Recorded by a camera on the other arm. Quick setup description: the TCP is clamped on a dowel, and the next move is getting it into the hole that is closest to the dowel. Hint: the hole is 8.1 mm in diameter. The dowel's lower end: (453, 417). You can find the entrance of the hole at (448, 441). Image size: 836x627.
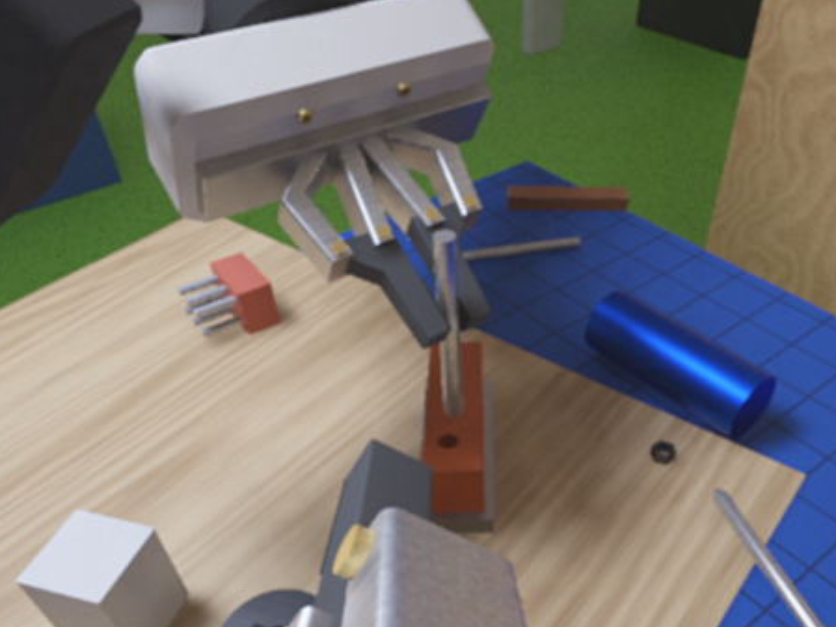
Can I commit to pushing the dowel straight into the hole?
No. Move the dowel 2.7 mm to the left and 3.9 mm further from the camera. Then slide it straight in.

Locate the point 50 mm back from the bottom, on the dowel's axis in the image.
(447, 301)

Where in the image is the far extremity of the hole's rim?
(447, 433)

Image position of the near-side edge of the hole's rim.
(448, 448)

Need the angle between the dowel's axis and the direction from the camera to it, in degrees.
46.8°

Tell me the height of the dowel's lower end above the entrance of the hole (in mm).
16.1 mm

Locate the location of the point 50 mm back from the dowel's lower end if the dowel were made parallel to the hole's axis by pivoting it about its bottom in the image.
(447, 301)

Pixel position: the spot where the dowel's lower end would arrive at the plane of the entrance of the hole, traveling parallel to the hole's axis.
(455, 448)
